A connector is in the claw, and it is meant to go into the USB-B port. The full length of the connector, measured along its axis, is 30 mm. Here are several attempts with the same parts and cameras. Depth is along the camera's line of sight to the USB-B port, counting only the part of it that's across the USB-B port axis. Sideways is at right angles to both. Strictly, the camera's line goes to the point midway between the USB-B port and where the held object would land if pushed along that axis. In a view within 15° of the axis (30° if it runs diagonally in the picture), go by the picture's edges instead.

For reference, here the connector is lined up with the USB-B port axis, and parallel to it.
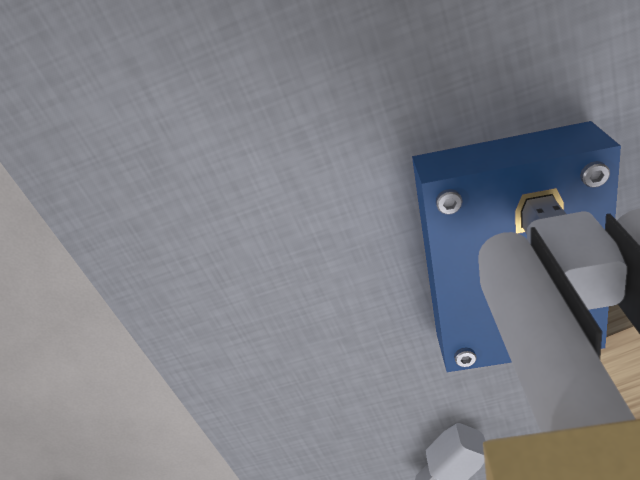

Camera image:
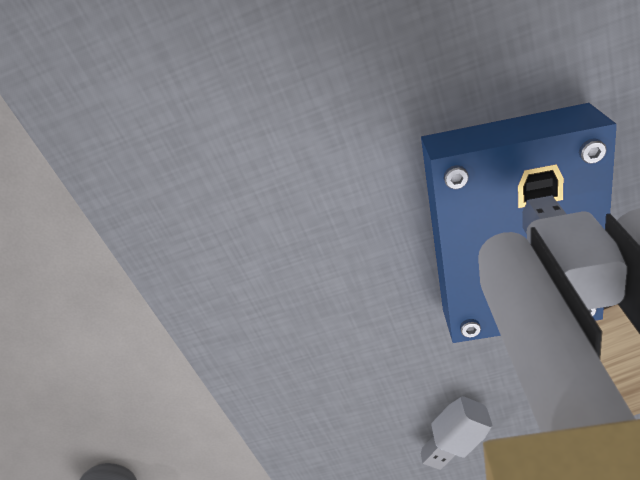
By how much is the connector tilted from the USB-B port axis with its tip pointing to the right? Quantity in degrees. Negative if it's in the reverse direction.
0.0
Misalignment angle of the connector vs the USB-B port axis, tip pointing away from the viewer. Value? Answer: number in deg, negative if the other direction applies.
0.0
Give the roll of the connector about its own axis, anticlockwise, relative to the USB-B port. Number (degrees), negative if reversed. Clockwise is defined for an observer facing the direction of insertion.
0.0
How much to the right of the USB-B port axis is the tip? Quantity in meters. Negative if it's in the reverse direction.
-0.0035
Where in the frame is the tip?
[539, 211]

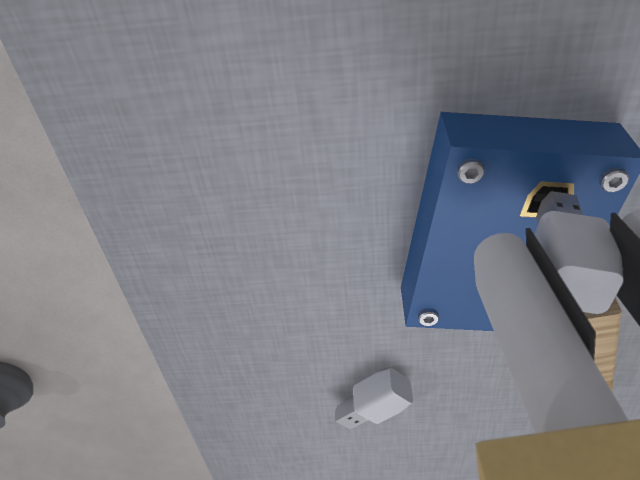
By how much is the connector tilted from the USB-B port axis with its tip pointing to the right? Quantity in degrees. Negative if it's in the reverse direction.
5.2
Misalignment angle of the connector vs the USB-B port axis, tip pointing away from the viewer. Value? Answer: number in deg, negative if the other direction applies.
9.3
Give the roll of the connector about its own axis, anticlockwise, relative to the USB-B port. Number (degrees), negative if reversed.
0.1
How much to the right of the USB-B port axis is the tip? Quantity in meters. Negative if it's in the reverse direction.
0.0011
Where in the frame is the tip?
[558, 206]

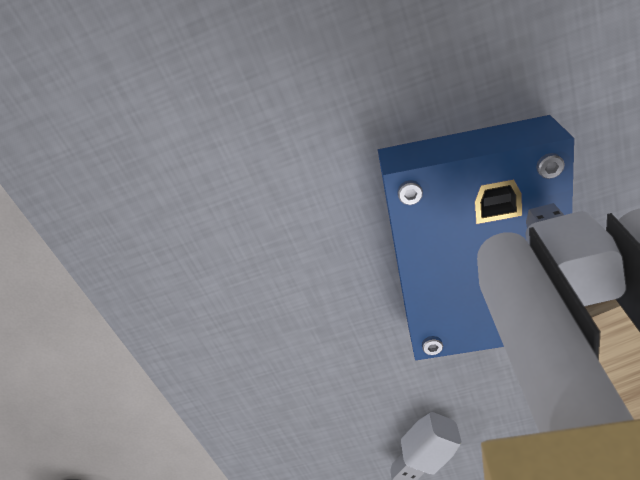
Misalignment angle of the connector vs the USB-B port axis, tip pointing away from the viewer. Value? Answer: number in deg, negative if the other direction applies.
8.4
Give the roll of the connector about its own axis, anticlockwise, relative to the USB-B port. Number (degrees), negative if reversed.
6.3
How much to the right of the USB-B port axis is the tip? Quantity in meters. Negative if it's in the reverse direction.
0.0063
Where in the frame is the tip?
[543, 219]

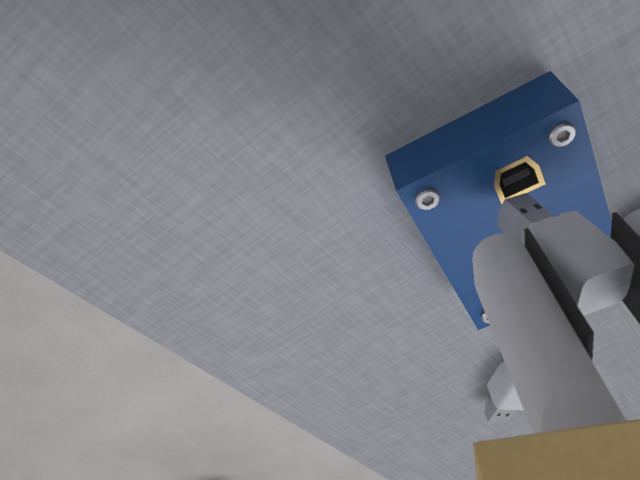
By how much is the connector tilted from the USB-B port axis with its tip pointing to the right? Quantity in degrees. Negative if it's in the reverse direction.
-13.4
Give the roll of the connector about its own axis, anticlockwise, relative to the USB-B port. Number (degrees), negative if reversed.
-23.8
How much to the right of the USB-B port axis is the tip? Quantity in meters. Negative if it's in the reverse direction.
-0.0041
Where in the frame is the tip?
[513, 208]

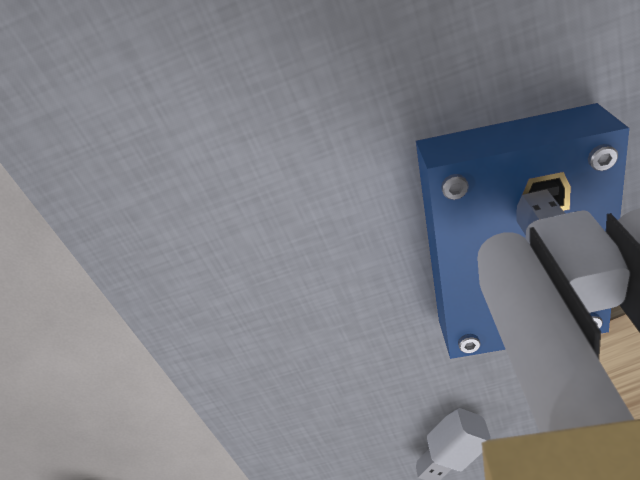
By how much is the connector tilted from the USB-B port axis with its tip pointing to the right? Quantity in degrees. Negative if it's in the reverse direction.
-0.1
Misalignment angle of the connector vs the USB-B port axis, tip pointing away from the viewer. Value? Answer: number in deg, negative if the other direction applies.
-6.1
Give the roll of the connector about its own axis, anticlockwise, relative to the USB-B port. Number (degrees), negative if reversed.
0.0
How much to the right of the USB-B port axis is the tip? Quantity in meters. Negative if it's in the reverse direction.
-0.0033
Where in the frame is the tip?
[533, 204]
